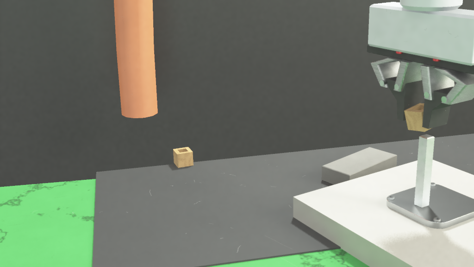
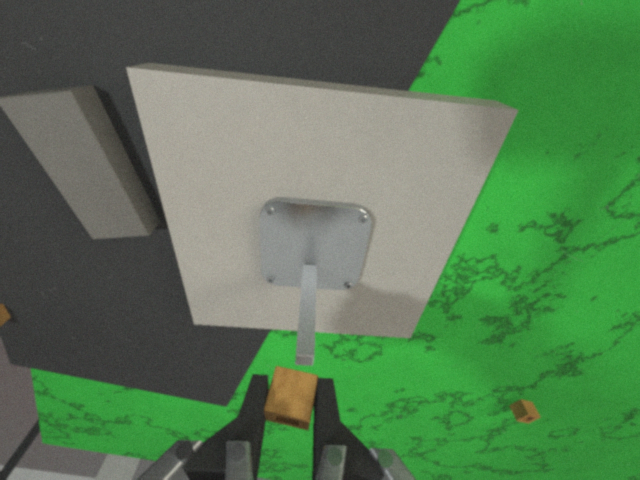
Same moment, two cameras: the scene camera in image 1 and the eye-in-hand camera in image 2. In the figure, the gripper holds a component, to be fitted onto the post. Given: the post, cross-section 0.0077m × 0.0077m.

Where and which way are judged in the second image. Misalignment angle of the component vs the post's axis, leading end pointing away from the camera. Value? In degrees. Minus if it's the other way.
-10.4

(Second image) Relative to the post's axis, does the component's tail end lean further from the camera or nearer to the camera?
further
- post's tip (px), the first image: [426, 136]
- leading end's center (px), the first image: [423, 126]
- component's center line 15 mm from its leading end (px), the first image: [420, 107]
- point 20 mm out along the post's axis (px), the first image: [429, 109]
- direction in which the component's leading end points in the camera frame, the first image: [0.27, 0.93, 0.27]
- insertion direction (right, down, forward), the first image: [0.03, 0.95, 0.32]
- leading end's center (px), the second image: [296, 377]
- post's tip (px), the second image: [304, 361]
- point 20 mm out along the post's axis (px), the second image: [301, 413]
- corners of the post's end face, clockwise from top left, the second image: [297, 356], [312, 357], [311, 365], [296, 364]
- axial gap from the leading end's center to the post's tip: 6.5 mm
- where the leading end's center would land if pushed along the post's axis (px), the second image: [297, 362]
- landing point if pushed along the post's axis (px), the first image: [423, 135]

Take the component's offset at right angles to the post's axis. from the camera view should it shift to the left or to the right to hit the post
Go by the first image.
to the right

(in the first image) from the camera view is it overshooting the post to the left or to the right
to the left

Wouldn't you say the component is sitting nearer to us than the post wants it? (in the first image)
No

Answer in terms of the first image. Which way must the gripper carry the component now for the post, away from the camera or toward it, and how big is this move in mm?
Toward the camera, 1.0 mm.

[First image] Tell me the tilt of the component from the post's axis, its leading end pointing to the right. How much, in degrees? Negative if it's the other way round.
14.0

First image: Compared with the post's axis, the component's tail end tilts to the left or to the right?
left
